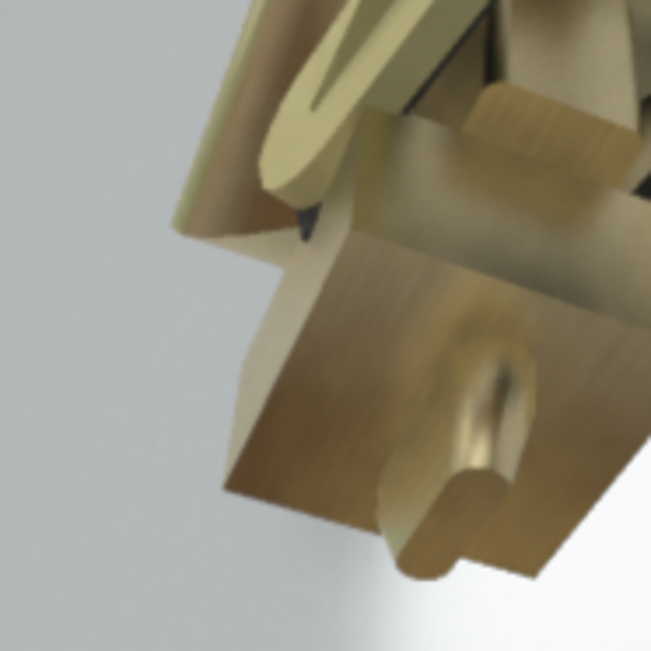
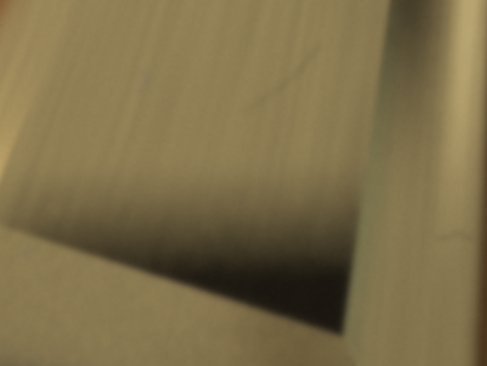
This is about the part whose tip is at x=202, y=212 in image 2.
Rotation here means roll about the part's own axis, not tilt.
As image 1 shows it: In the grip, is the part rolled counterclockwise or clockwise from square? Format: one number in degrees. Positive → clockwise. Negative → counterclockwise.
-16
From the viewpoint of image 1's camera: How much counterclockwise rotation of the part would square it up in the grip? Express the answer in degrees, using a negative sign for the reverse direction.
-16
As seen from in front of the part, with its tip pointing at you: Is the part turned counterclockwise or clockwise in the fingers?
counterclockwise
